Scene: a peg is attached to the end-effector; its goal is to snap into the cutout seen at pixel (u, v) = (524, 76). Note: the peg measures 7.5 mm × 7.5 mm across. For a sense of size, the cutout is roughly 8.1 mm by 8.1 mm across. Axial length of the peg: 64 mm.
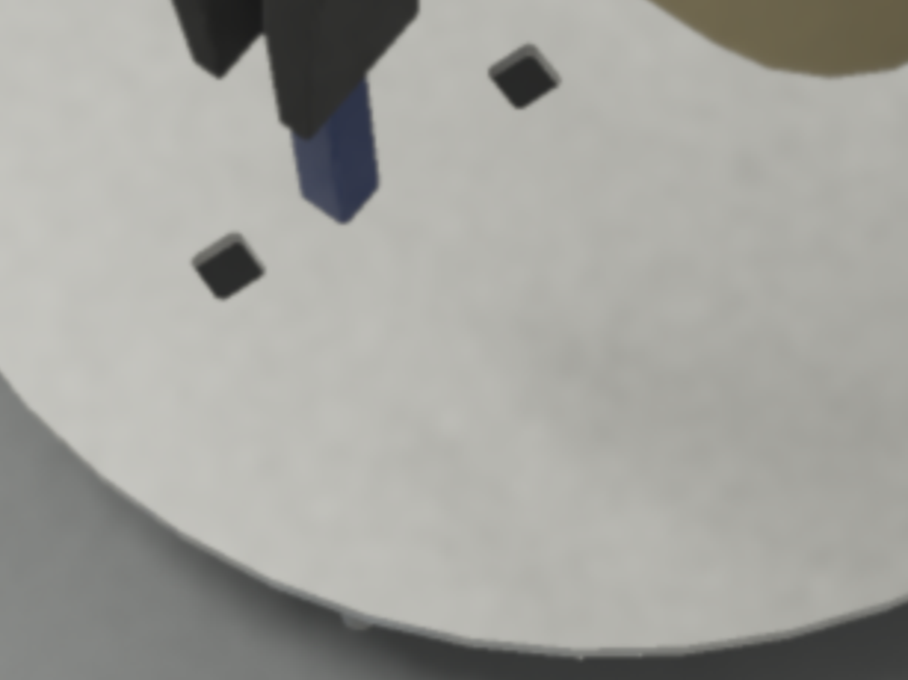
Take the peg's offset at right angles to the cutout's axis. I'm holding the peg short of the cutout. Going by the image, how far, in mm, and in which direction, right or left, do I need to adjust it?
25 mm, right
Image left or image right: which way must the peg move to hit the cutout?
Image right
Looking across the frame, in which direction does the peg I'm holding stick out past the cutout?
To the left.
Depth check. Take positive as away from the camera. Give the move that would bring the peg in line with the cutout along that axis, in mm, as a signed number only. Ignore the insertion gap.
+35
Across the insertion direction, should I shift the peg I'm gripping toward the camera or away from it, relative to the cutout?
I should shift it away from the camera.
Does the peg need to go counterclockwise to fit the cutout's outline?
No
